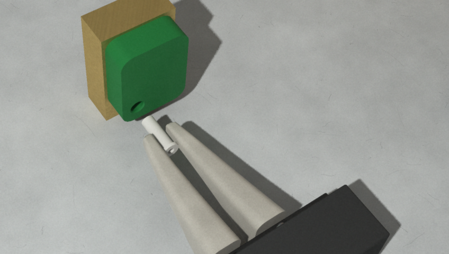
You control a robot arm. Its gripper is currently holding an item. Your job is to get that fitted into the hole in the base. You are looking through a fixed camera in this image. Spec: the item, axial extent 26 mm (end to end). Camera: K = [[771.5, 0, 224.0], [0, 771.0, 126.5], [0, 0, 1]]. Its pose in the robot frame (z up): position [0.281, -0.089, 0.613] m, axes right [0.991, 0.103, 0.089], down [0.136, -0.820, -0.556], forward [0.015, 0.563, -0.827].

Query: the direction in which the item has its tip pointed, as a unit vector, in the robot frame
[-0.67, 0.75, 0.00]
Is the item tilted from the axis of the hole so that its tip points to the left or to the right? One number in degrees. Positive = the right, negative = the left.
0
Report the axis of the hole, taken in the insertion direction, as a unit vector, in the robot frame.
[-0.67, 0.75, 0.00]
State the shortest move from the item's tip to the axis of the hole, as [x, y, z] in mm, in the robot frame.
[0.0, 0.0, 0.7]
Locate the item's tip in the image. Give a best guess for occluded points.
(147, 120)
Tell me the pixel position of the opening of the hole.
(137, 107)
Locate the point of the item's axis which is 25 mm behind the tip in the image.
(170, 149)
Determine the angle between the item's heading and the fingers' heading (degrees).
0°
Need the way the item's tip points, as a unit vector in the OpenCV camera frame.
[-0.58, -0.70, 0.41]
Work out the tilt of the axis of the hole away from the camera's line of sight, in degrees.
61°
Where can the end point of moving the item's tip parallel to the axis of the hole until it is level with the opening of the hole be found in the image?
(137, 107)
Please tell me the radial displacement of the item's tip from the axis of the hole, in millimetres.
0.7 mm
